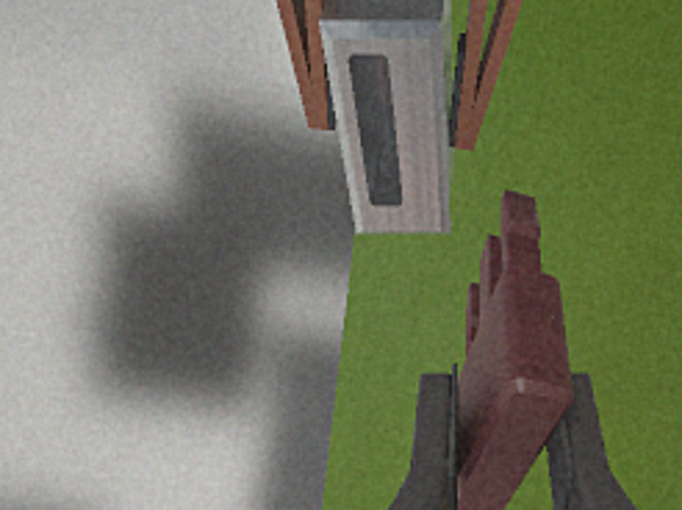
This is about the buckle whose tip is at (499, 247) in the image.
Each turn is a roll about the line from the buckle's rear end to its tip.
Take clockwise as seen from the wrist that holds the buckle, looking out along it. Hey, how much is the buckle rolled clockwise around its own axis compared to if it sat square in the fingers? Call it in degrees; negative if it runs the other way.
+18

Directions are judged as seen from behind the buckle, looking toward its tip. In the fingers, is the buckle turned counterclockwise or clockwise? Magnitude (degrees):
clockwise, 18°

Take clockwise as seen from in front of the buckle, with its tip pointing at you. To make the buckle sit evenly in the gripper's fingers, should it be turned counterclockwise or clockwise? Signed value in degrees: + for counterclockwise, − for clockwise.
-18
